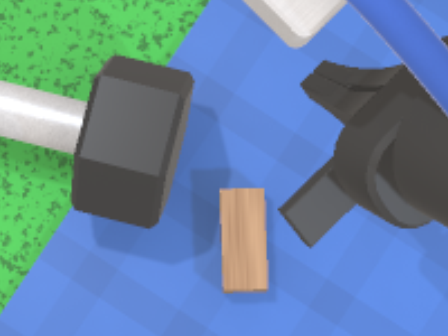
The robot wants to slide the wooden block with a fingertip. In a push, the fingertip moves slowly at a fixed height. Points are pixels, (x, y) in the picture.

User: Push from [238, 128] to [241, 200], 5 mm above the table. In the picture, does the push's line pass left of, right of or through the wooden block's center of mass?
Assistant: Through it

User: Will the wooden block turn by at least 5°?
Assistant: No.
